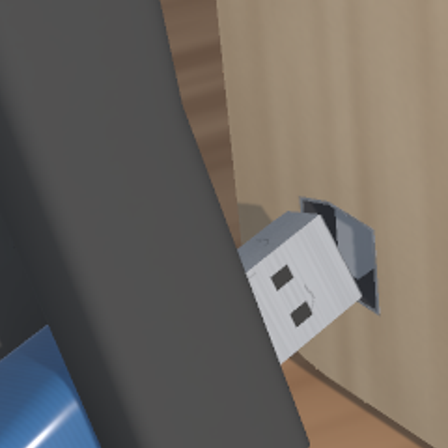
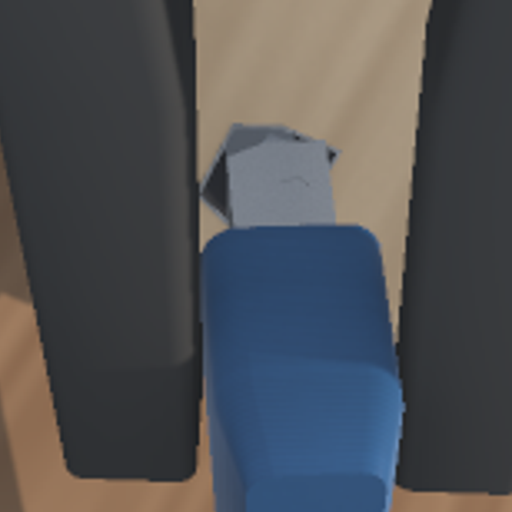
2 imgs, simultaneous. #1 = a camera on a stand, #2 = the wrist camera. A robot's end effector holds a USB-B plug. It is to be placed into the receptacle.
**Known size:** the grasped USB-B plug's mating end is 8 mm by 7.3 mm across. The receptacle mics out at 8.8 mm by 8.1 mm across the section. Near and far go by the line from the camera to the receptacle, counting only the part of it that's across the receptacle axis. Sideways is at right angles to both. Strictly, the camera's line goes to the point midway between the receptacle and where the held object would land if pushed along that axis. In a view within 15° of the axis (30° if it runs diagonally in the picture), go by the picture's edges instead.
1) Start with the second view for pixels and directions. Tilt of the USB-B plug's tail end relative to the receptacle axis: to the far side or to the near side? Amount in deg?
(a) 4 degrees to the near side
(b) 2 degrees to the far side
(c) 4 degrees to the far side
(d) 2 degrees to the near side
c
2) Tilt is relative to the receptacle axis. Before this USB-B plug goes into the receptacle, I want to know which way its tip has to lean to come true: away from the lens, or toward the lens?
Away from the lens
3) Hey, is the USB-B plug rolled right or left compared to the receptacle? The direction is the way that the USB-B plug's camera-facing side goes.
Left
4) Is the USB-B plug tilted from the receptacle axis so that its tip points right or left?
Right
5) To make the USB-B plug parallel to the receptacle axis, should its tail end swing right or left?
Right
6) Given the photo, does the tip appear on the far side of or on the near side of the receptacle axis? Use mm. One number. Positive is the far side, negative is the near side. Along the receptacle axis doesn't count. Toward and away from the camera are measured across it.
-1
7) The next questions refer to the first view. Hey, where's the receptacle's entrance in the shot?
(339, 249)
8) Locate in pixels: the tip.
(316, 250)
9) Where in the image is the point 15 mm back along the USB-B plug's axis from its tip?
(177, 362)
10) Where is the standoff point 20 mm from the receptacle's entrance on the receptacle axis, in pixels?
(149, 382)
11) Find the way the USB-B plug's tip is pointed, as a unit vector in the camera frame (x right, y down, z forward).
[0.60, -0.51, 0.62]
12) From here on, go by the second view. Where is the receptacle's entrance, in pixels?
(263, 180)
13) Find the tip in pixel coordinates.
(274, 184)
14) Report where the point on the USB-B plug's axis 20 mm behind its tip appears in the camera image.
(297, 385)
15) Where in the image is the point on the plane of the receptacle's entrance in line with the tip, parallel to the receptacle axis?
(271, 164)
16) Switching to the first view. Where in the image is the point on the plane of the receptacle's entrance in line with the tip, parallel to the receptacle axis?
(337, 236)
